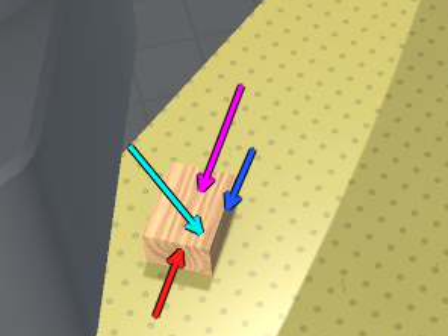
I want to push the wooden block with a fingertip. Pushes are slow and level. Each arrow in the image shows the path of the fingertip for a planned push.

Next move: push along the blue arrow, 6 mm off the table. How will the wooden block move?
It slides, and turns clockwise by about 25° (seen from above).
